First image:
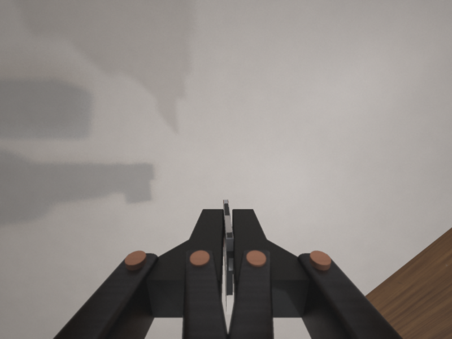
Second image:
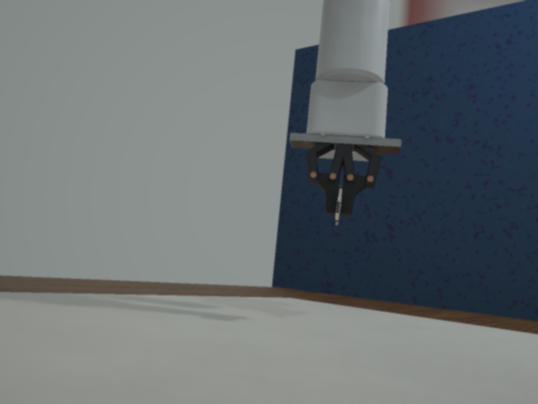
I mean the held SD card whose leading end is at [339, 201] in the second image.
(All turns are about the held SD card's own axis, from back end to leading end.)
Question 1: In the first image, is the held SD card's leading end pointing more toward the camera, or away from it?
away
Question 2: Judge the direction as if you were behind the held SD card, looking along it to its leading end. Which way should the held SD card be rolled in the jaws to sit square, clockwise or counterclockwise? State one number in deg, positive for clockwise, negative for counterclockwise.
+4
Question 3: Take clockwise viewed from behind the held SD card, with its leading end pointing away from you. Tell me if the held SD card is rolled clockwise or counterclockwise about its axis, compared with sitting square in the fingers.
counterclockwise
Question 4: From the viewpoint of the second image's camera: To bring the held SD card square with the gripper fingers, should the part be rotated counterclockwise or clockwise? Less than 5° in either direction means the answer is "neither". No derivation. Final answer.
neither
